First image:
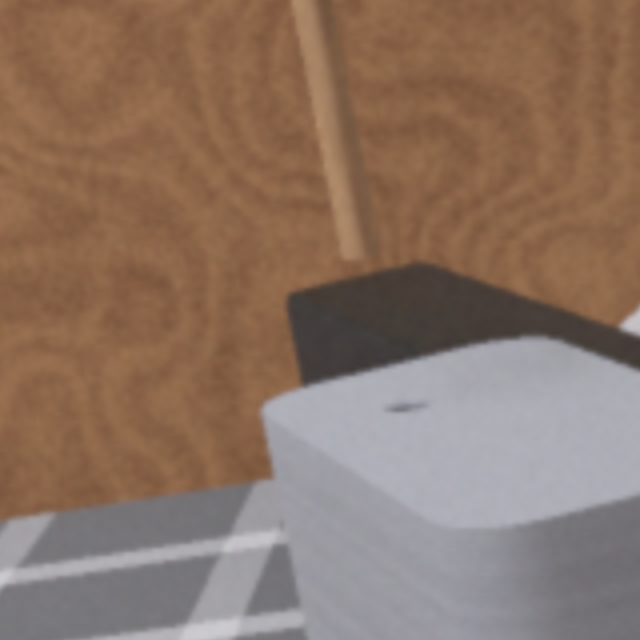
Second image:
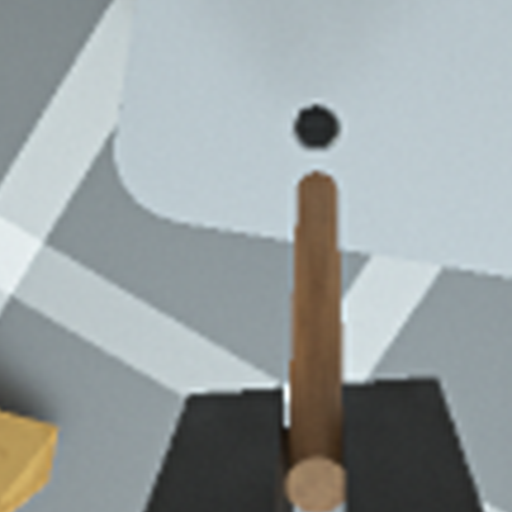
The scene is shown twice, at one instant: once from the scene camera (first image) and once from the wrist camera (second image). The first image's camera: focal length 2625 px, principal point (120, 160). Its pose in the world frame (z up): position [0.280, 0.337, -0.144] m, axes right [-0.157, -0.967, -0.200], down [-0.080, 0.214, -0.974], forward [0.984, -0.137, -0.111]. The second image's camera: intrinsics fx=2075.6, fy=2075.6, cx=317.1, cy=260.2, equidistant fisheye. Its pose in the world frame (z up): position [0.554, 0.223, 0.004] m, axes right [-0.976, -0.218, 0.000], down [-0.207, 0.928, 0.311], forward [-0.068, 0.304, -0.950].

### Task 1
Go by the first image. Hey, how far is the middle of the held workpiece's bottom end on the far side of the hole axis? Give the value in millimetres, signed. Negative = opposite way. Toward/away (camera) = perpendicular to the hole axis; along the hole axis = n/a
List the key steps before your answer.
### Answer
The first image: tip at (362, 254), hole at (409, 405)
The second image: tip at (317, 191), hole at (316, 127)
Let g be the gap along the axis, d the offset away from the first image's camera, and s the offset to the right in the first image
s ≈ -1.8 mm
In the first image it looks 16.0 mm out along the axis: 0.98 g + 0.22 d = 16.0
In the second image it looks 0.1 mm across the axis (right is positive): -0.9 d + 0.43 s = 0.1
Solving: g = 16.5 mm, d = -1.0 mm
Answer: -1.0
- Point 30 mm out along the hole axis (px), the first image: (354, 124)
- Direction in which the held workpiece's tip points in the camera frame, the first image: [0.20, 0.97, 0.11]
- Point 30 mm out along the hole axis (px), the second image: (316, 210)
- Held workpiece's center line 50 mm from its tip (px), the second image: (317, 381)
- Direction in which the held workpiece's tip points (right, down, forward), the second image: [0.00, -0.31, 0.95]
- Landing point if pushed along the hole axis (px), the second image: (317, 147)
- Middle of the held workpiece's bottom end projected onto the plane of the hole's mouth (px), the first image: (392, 410)

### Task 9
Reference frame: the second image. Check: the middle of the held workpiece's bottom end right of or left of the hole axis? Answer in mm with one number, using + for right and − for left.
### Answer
+0.1
